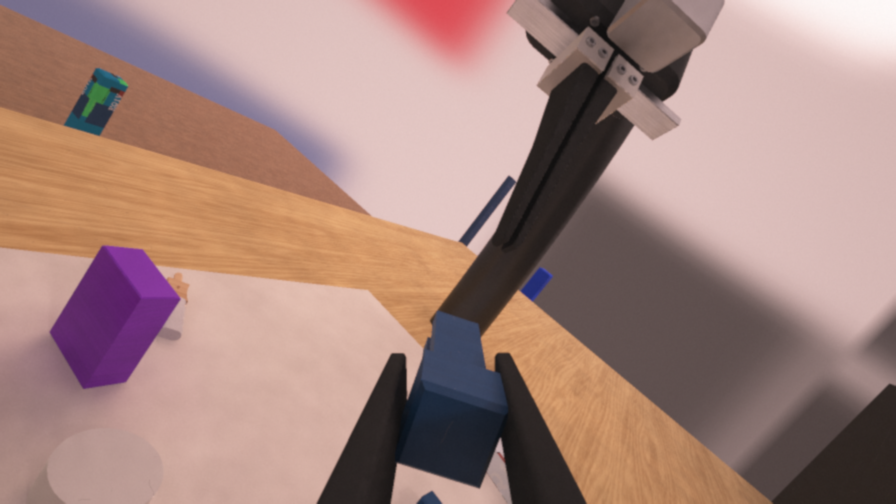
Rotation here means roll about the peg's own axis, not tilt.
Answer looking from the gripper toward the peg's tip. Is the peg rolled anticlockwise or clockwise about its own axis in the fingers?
Clockwise
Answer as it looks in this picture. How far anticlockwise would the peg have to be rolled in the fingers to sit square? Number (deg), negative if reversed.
+19
